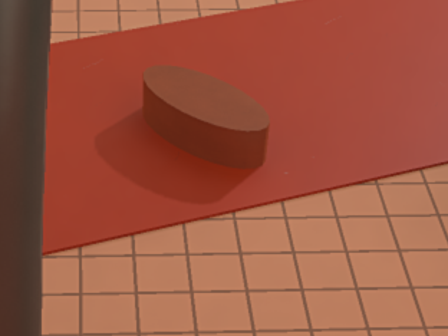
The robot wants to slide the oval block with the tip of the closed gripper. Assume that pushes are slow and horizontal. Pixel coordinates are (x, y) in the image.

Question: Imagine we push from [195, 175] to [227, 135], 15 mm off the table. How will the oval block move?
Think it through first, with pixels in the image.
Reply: In the image, it goes mostly up.
The center of mass is at [203, 115].
The push's line passes right of the center of mass.
Pushing up, right of the center of mass, turns it counterclockwise.
Answer: It slides, and turns counterclockwise by about 20° (seen from above).
